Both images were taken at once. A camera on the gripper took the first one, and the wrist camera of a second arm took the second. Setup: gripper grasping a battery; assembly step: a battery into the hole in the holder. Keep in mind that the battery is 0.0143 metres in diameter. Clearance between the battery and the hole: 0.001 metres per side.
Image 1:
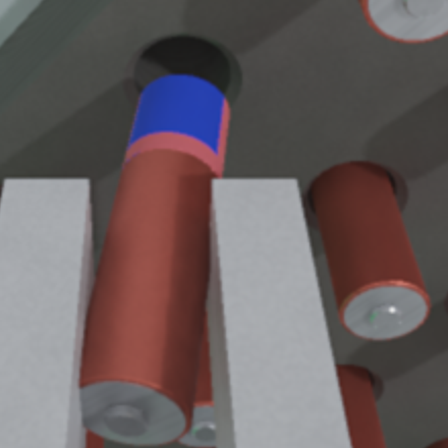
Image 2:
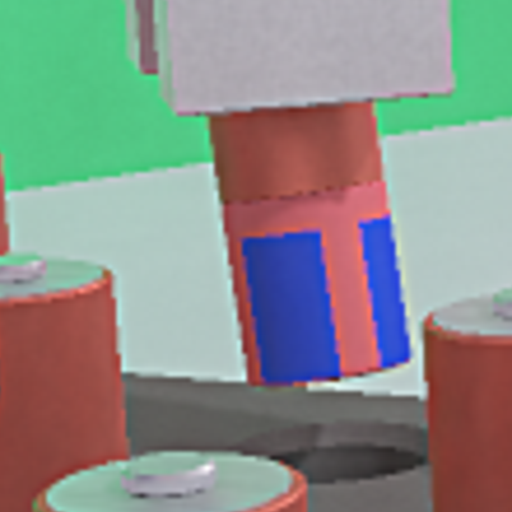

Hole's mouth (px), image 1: (182, 82)
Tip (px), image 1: (184, 108)
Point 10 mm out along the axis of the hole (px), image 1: (184, 121)
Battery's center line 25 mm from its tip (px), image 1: (160, 234)
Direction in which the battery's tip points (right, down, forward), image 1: [0.16, -0.59, 0.79]
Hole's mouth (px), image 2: (333, 451)
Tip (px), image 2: (330, 374)
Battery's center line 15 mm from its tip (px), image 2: (304, 202)
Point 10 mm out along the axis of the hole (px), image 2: (326, 339)
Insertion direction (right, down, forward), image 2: [0.04, 0.97, 0.23]
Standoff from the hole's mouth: 7 mm
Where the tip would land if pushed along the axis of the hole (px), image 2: (335, 451)
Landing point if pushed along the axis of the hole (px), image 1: (182, 81)
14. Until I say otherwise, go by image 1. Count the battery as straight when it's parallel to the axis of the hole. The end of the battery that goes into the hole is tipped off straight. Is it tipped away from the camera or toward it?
toward
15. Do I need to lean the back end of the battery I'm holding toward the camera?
Yes.
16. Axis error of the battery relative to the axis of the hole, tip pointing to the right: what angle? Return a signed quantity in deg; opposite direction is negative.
9
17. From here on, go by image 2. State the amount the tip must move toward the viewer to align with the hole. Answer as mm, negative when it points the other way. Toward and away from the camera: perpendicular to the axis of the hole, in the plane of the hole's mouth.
0
